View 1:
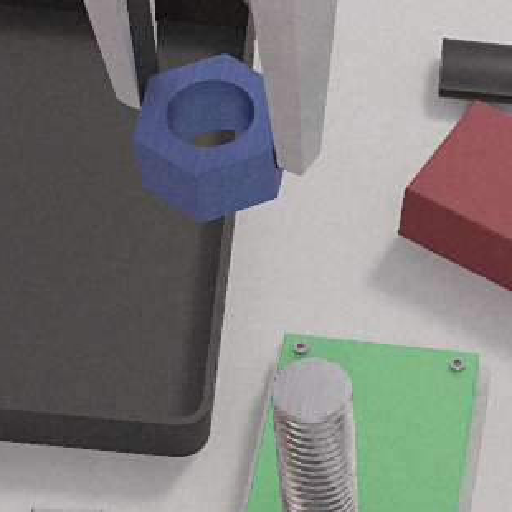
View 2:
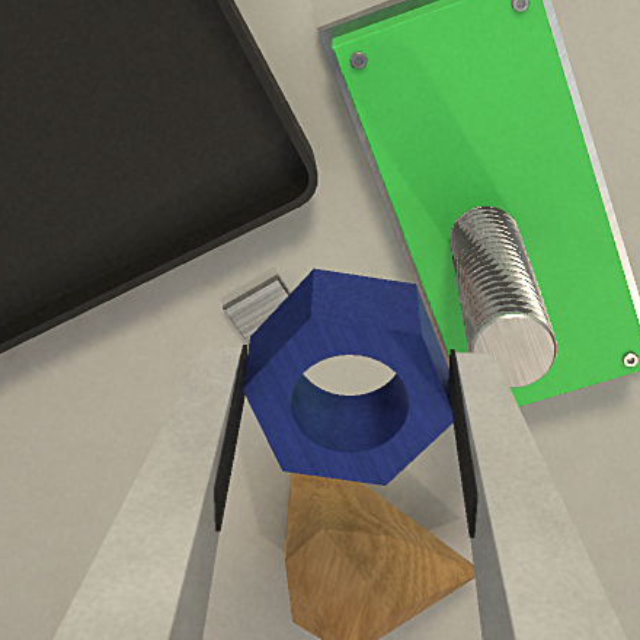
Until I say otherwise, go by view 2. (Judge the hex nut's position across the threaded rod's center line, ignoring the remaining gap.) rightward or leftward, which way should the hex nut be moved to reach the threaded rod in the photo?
rightward

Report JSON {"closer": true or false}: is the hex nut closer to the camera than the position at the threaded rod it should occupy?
{"closer": true}

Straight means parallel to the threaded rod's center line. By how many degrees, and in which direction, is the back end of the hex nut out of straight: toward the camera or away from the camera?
3°, away from the camera

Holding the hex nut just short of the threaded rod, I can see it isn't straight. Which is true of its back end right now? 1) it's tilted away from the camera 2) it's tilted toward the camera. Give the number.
1

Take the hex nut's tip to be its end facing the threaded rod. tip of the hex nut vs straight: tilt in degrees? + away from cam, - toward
-3°
